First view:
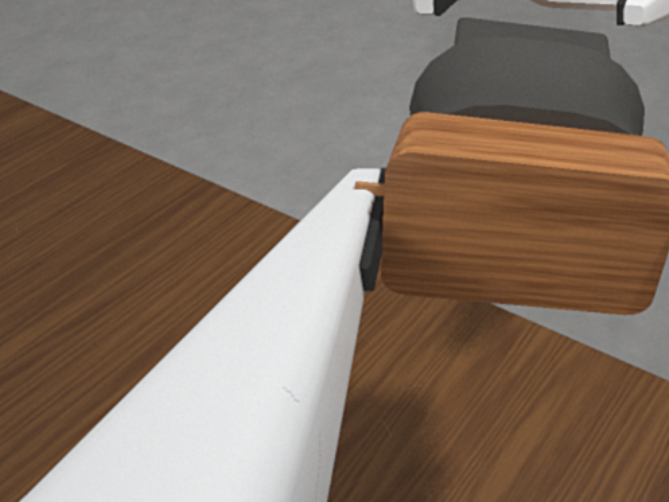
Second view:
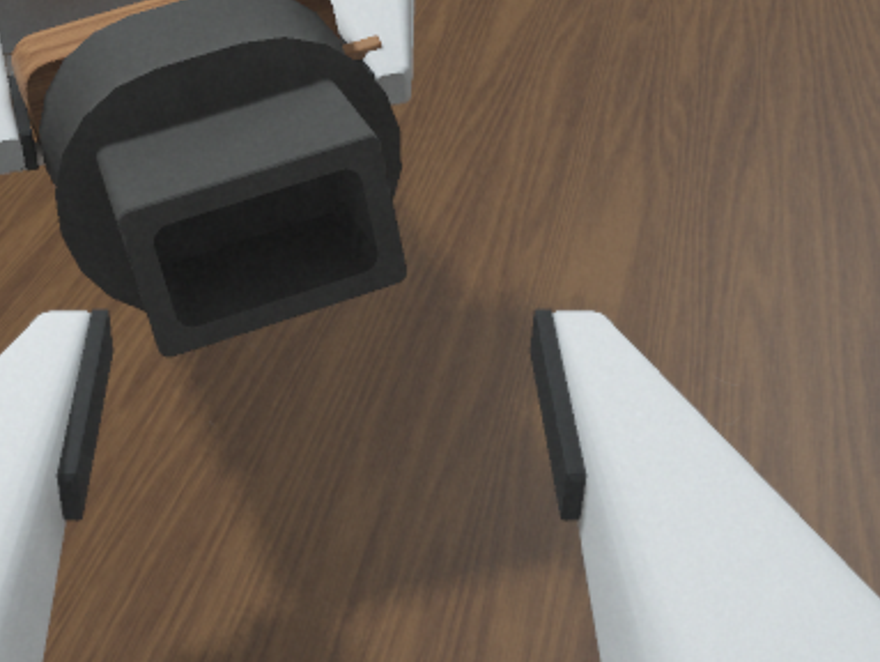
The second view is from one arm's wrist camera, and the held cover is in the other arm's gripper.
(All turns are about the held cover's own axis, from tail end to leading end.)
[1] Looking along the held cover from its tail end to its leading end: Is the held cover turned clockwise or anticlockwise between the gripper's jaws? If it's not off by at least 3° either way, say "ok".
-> clockwise
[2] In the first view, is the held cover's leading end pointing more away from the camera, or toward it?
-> away
